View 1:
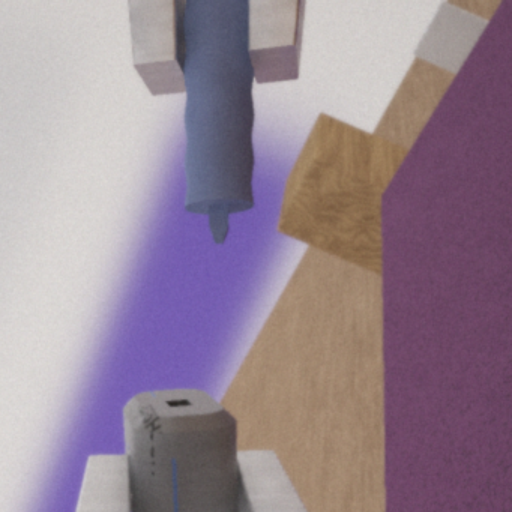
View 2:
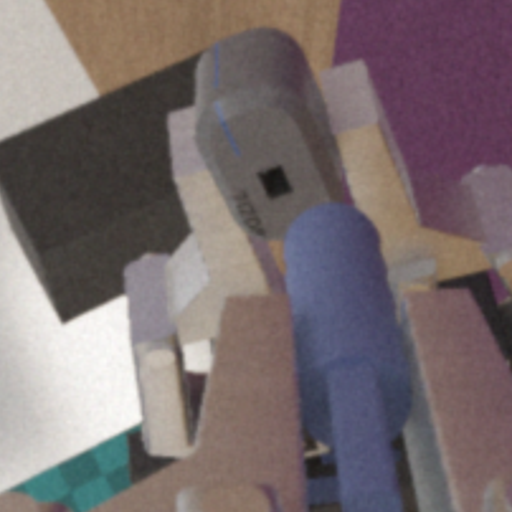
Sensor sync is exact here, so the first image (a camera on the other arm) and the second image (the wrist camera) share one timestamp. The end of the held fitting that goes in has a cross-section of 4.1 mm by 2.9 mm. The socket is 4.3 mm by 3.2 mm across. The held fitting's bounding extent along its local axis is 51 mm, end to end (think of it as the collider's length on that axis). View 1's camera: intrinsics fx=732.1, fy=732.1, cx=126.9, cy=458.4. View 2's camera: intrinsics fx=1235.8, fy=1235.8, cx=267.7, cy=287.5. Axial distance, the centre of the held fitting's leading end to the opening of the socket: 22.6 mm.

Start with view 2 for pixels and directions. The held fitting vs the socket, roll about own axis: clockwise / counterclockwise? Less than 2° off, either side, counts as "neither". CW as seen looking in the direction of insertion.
clockwise
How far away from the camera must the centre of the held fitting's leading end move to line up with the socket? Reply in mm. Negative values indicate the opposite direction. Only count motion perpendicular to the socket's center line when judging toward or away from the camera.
9
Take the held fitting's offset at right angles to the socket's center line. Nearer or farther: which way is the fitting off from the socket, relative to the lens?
Nearer
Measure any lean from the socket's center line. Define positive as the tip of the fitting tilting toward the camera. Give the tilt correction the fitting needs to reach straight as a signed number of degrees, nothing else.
9
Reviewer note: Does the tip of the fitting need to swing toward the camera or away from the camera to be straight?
The tip needs to swing 9° toward the camera.
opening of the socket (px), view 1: (178, 403)
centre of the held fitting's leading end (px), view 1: (219, 243)
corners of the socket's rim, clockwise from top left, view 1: (165, 401), (186, 399), (191, 405), (170, 406)
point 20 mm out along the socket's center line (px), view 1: (173, 265)
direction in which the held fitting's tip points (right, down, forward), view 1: [0.02, 0.99, 0.12]
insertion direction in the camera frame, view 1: [0.06, 0.96, 0.28]
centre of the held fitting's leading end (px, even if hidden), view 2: (329, 227)
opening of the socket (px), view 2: (275, 182)
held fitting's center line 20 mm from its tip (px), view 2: (343, 321)
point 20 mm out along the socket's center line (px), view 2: (281, 278)
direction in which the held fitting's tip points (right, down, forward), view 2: [-0.02, -0.49, 0.87]
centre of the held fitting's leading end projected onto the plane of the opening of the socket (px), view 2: (317, 120)
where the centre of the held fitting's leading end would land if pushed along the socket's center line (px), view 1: (222, 391)
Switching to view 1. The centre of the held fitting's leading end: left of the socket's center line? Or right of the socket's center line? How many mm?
7 mm right
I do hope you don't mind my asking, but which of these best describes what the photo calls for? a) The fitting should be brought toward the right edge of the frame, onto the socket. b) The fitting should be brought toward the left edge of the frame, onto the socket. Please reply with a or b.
b
